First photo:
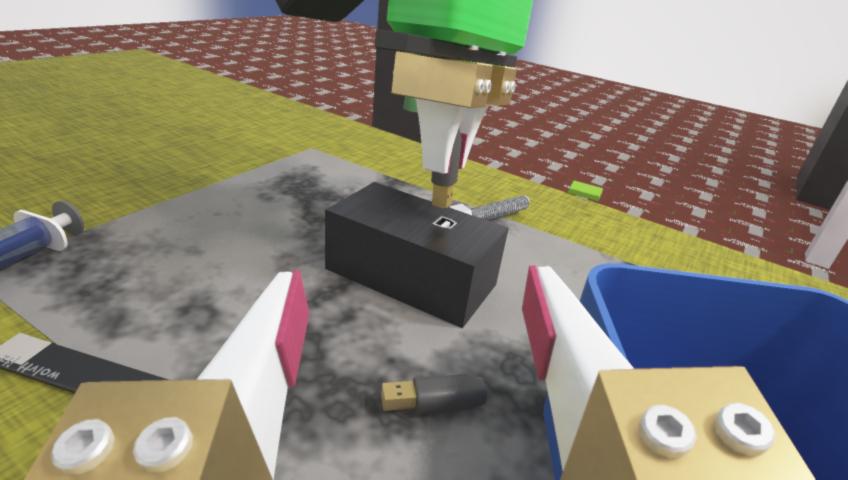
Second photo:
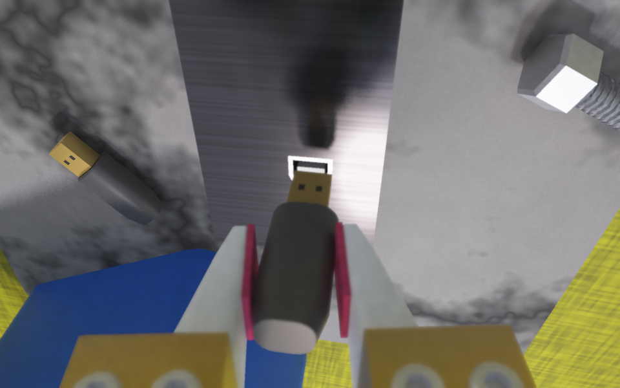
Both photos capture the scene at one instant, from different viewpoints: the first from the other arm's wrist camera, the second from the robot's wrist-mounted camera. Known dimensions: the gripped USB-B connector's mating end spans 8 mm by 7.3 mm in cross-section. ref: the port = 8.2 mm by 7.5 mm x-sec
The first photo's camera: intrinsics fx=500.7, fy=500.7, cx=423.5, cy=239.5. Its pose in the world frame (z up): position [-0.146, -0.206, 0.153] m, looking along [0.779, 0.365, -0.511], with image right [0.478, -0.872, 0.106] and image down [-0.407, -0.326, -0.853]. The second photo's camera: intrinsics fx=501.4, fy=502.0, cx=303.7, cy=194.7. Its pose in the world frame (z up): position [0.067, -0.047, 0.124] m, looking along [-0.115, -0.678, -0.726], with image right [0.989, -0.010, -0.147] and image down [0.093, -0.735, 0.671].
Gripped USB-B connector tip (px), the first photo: (442, 204)
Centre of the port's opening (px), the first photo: (445, 222)
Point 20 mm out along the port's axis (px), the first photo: (450, 185)
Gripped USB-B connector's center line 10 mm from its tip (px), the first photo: (443, 185)
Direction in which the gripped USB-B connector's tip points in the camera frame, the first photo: [-0.06, 0.88, 0.47]
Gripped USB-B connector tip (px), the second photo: (312, 184)
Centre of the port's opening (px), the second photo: (310, 173)
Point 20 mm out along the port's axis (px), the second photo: (296, 236)
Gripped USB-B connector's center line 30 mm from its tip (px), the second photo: (292, 292)
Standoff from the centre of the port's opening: 8 mm
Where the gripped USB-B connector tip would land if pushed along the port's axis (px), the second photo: (317, 161)
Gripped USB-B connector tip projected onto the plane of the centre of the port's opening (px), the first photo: (440, 219)
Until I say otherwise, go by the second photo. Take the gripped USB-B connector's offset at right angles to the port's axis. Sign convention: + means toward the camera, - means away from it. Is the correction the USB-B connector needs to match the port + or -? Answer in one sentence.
The correction is -.
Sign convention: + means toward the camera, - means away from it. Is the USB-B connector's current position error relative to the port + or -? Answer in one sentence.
The error is +.
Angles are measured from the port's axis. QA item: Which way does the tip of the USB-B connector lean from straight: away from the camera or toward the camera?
The tip leans 4° away from the camera.
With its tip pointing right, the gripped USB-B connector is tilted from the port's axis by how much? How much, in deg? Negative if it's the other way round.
-1
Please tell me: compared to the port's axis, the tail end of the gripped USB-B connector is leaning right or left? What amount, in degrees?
Right, 1 degree
